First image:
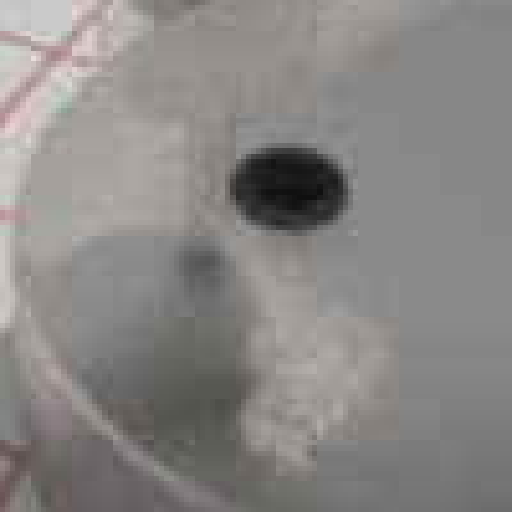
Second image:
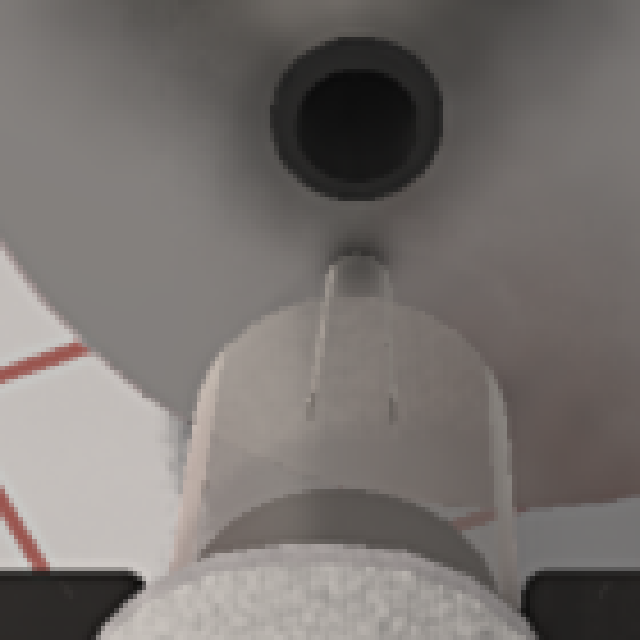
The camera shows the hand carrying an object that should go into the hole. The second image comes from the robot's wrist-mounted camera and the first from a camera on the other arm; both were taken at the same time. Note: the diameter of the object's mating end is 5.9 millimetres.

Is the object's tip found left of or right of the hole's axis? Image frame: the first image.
left

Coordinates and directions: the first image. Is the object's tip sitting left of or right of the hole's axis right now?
left

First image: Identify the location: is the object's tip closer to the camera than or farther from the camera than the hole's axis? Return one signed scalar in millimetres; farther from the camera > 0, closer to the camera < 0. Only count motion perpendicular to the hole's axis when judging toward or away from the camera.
-9

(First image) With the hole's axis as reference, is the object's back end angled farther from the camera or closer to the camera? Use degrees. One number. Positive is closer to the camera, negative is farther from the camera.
-3

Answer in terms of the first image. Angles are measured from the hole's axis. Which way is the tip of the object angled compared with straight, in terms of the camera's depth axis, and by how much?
Toward the camera, 3°
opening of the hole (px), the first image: [289, 181]
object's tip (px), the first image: [202, 235]
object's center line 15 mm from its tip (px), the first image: [205, 117]
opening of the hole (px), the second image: [357, 126]
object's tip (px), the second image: [357, 282]
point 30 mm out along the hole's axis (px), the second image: [364, 347]
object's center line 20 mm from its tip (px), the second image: [351, 421]
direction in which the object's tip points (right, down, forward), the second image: [0.04, -0.57, 0.82]
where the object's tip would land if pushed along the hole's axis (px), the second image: [357, 280]
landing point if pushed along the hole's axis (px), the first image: [202, 237]

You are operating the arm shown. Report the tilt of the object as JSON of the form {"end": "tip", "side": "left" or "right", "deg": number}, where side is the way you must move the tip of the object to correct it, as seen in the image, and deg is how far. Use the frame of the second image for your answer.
{"end": "tip", "side": "left", "deg": 2}
